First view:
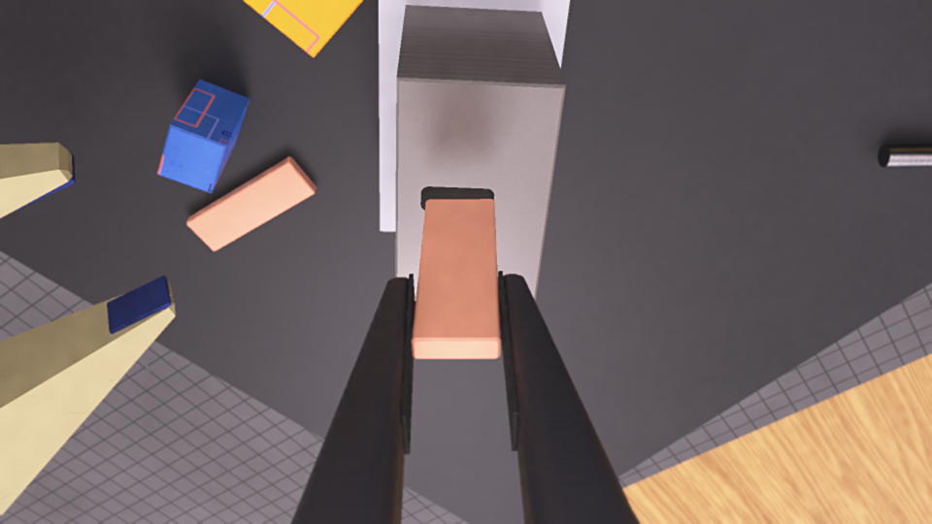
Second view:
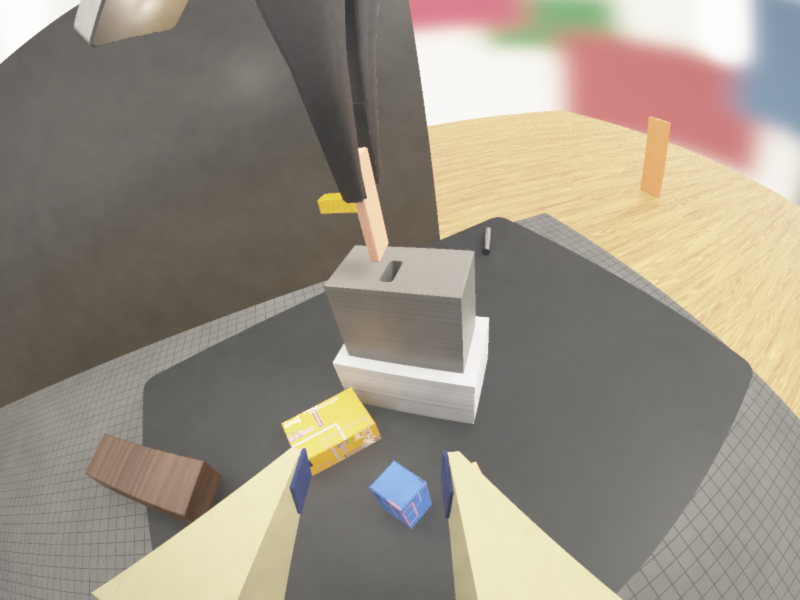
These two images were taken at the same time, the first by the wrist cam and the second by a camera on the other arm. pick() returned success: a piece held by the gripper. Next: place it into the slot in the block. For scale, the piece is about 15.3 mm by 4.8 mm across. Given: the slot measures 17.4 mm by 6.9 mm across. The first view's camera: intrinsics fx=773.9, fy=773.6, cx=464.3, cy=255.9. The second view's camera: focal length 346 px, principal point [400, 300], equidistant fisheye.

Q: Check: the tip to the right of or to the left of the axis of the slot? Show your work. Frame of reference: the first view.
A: Tip at [460, 207], slot at [457, 200]
Gap along the axis ≈ 10.1 mm
Pushed straight in, it lands at [459, 185]
Its miss has a component of 2.7 px to the right
Scale that way ≈ 4.24 px/mm
Offset = 2.7 / 4.24 = 0.6 mm
Answer: Right

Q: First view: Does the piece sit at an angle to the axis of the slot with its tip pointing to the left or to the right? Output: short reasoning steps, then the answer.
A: Tip at [460, 207]
30 mm back along its center line: [457, 287]
If it were straight, that would be at [463, 289]
The difference has a component of 5.4 px to the left
At about 5.21 px/mm, that's 5.4 / 5.21 = 1.0 mm
Its back end leans asin(1.0 / 30) = 2° that way, so its tip points to the right
Answer: Right

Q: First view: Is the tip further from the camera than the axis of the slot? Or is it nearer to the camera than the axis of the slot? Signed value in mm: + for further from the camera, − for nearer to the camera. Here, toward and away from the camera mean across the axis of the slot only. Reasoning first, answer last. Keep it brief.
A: The first view: tip at [460, 207], slot at [457, 200]
The second view: tip at [379, 252], slot at [391, 270]
Let g be the gap along the axis, d the offset away from the first view's camera, and s the offset to the right in the first view
s ≈ 0.6 mm
In the first view it looks 1.7 mm out along the axis: 0.52 g + 0.86 d = 1.7
In the second view it looks 9.5 mm out along the axis: 0.83 g - 0.2 d + 0.52 s = 9.5
Solving: g = 10.1 mm, d = -4.1 mm
Answer: -4.1

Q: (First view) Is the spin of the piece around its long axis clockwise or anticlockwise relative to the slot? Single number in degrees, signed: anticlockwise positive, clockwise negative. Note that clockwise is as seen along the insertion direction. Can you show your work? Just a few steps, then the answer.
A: Across its tip, its midline runs from [428, 207] to [492, 207]
Matched to the slot, that would run from [428, 205] to [492, 209]
So it's rolled about 4° anticlockwise
Answer: 4
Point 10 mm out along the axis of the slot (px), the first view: [458, 222]
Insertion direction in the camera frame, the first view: [-0.02, -0.58, 0.82]
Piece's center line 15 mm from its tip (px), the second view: [372, 224]
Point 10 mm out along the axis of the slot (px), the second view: [387, 253]
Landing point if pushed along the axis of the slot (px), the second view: [383, 270]

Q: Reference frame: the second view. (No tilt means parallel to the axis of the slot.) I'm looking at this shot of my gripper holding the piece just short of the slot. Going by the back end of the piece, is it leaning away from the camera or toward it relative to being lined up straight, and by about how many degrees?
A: Toward the camera, 2°

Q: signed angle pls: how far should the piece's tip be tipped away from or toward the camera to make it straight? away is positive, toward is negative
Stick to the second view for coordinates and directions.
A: -2°
